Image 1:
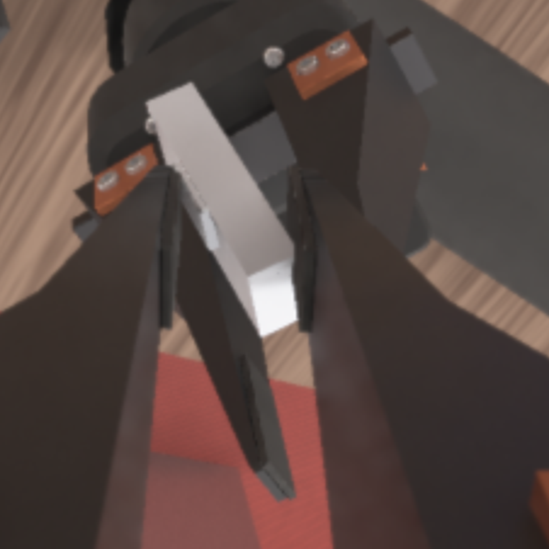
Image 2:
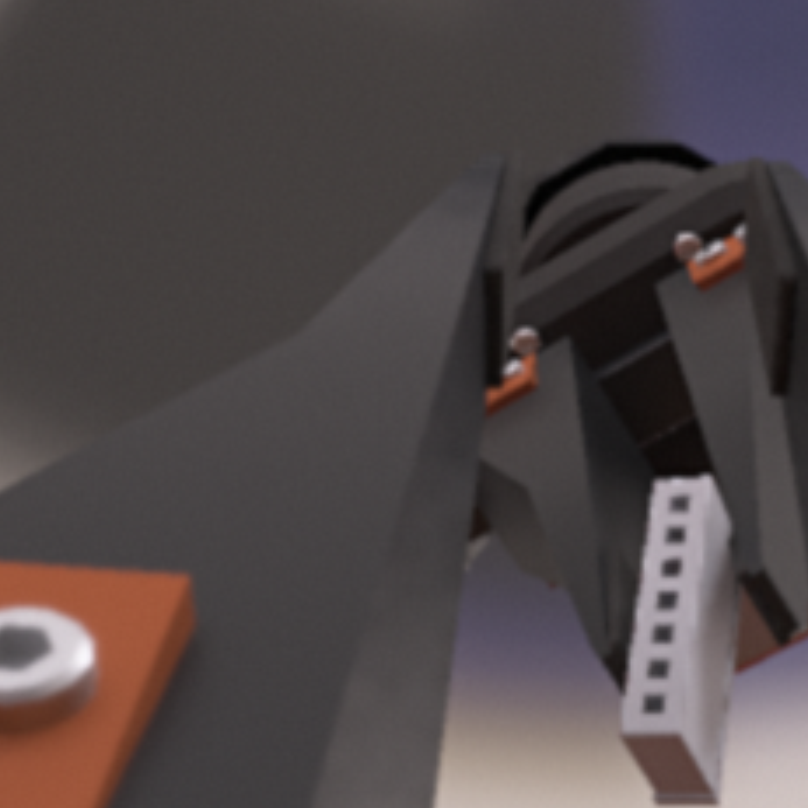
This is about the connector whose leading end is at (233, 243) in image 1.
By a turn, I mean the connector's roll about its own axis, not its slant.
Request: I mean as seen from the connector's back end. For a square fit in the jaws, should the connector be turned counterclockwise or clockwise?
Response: Clockwise
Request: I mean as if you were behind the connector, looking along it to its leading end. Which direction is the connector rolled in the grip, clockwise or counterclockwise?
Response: Counterclockwise
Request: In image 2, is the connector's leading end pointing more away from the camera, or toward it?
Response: Toward
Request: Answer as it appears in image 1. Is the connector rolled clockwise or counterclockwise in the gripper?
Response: Counterclockwise
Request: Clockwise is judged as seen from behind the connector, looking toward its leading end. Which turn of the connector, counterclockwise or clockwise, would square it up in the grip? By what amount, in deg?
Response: Clockwise, 25.7 deg
